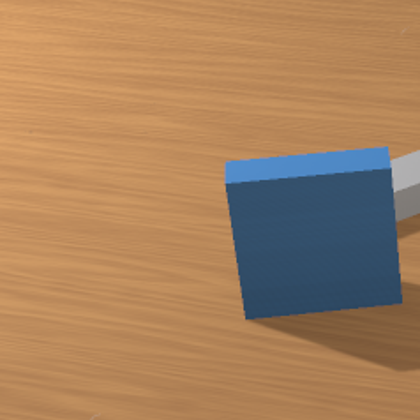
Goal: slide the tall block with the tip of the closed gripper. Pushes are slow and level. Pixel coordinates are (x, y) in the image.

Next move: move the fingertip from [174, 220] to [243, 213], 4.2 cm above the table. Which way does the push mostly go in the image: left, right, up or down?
right

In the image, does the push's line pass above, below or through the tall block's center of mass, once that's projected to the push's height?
Through it

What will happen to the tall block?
It slides along with almost no turn.
